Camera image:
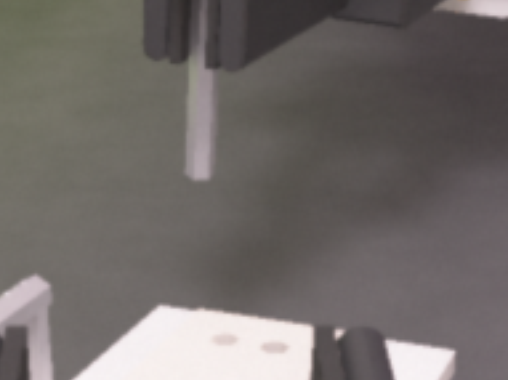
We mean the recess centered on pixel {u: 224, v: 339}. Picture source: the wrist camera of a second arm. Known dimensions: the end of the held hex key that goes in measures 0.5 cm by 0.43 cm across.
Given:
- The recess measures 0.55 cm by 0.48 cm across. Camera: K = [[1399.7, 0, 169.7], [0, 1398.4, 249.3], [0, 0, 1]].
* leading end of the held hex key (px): [199, 176]
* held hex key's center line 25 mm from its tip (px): [205, 31]
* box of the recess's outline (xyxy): [209, 333, 239, 345]
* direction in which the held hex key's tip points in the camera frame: [-0.03, 0.92, 0.39]
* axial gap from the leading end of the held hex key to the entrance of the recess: 29.8 mm
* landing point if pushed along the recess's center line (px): [204, 335]
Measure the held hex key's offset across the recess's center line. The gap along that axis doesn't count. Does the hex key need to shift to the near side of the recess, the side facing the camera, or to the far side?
near
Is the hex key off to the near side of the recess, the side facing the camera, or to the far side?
far
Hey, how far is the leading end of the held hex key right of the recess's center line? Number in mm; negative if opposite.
-3.6
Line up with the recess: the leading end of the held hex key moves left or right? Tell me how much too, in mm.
right, 3.6 mm
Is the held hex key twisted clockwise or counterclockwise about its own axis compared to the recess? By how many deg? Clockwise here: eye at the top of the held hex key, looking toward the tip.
Hard to tell from this view: probably between 32 deg clockwise and 11 deg counterclockwise. A closer look or another angle would help.
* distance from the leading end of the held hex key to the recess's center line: 4.1 mm
